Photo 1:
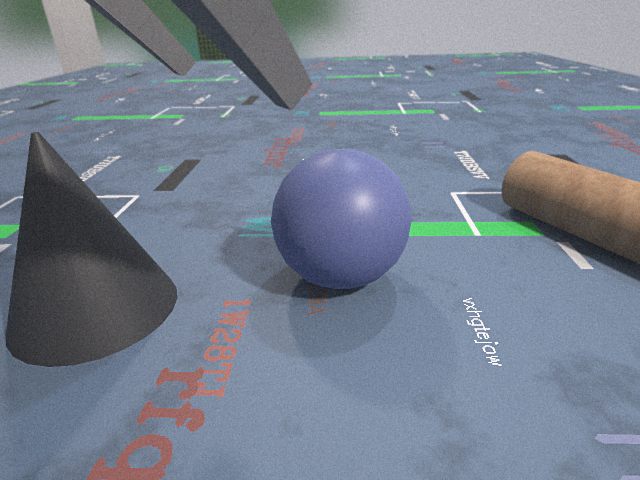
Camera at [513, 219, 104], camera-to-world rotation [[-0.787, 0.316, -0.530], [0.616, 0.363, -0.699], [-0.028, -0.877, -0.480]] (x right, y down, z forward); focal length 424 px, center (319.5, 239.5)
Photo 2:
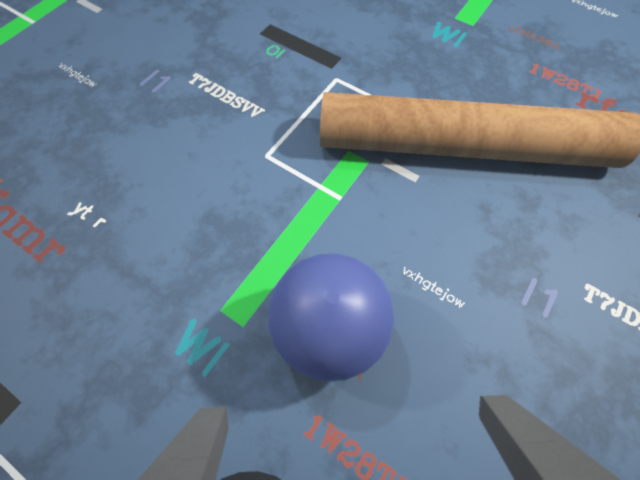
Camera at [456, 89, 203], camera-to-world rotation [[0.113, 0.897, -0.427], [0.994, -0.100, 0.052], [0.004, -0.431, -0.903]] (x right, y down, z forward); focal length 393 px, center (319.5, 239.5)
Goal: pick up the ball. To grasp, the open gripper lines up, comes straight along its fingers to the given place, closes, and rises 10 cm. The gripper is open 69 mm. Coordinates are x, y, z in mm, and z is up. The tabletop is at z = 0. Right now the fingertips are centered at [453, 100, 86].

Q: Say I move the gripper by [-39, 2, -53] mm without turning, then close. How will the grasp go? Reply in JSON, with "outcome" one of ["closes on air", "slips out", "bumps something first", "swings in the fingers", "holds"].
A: {"outcome": "holds"}
